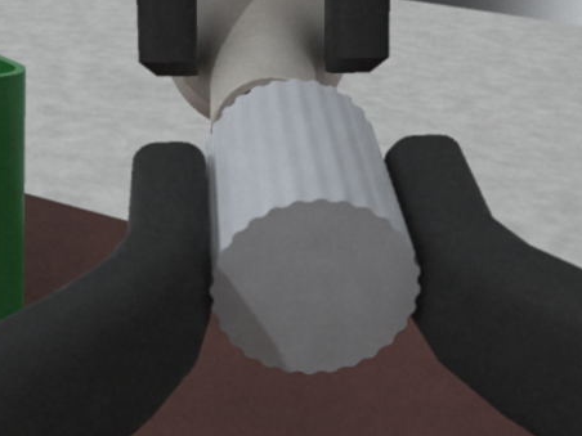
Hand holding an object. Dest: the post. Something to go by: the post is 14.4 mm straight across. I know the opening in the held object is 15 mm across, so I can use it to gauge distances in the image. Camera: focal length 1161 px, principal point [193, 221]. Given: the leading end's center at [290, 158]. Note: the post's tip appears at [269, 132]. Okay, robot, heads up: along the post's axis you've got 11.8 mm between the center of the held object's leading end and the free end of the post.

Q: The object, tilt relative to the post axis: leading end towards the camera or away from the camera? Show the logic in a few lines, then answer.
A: Leading end at [290, 158]
20 mm back along its center line: [307, 251]
If it were straight, that would be at [304, 235]
The difference has a component of 16.9 px away from the camera
At about 9.17 px/mm, that's 16.9 / 9.17 = 1.8 mm
Its rear end leans asin(1.8 / 20) = 5° that way, so its leading end points towards the camera
So: towards
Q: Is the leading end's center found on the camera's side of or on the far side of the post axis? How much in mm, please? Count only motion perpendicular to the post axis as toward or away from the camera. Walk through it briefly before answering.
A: Leading end at [290, 158], post at [269, 132]
Gap along the axis ≈ 11.8 mm
Pushed straight on, it lands at [284, 122]
Its miss has a component of 7.1 px towards the camera
Scale that way ≈ 7.66 px/mm
Offset = 7.1 / 7.66 = 0.9 mm
So: camera's side, 0.9 mm
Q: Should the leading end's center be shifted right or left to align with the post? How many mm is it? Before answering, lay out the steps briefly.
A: Leading end at [290, 158], post at [269, 132]
Gap along the axis ≈ 11.8 mm
Pushed straight on, it lands at [284, 122]
Its miss has a component of 16.1 px right
Scale that way ≈ 8.21 px/mm
Offset = 16.1 / 8.21 = 2.0 mm
So: left, 2.0 mm
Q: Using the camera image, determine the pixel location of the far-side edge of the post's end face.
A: [278, 185]
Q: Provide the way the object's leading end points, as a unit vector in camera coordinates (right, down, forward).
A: [-0.01, -0.50, 0.86]
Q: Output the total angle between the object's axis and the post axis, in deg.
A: 5°
